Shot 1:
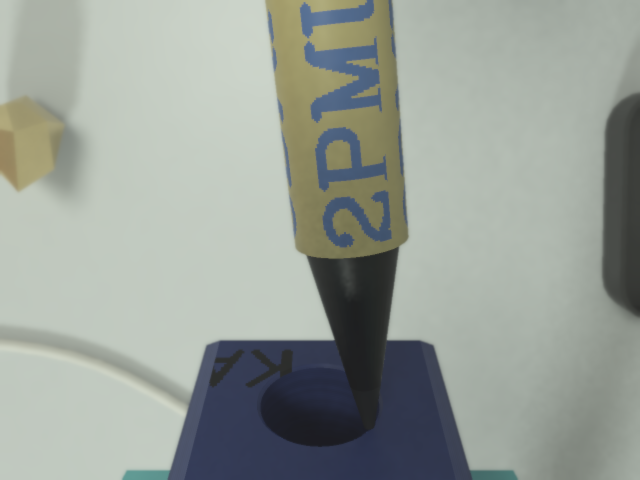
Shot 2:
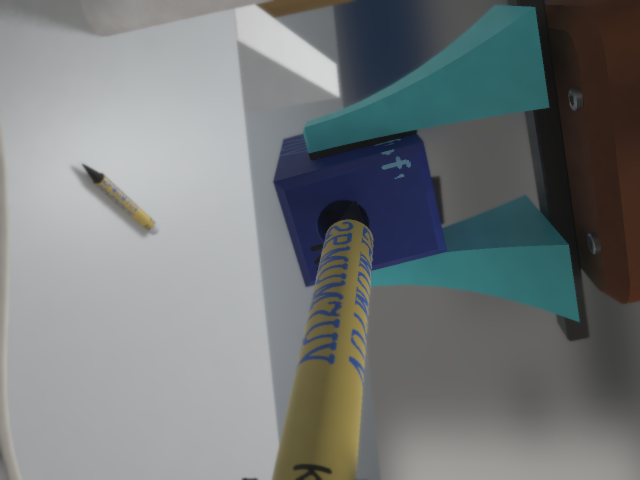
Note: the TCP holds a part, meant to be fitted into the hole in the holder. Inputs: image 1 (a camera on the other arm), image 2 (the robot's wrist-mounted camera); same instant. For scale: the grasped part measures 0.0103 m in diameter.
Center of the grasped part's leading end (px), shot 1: (369, 426)
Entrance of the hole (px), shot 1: (319, 401)
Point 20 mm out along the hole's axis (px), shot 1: (319, 226)
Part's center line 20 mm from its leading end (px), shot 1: (350, 232)
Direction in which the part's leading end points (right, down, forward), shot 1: [0.11, 0.95, 0.28]
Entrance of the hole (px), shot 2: (343, 225)
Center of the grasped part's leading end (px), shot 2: (354, 202)
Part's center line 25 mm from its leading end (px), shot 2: (347, 254)
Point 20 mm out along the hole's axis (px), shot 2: (347, 256)
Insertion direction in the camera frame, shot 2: [-0.01, -0.35, 0.94]
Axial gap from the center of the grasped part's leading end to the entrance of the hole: 0.2 mm
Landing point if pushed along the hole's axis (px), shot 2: (354, 202)
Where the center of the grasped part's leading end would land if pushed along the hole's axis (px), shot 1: (369, 428)

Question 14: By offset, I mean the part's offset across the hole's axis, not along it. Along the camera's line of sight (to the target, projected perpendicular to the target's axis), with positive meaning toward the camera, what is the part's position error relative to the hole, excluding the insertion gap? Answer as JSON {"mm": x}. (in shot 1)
{"mm": 3.9}

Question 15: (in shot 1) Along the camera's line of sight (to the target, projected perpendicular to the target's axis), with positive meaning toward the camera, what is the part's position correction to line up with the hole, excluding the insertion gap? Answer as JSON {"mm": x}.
{"mm": -3.9}

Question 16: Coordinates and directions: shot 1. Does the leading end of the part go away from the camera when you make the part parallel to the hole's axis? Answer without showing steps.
Yes

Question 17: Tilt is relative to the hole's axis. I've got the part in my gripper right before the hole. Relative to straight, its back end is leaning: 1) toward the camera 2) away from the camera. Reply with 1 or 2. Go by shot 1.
2
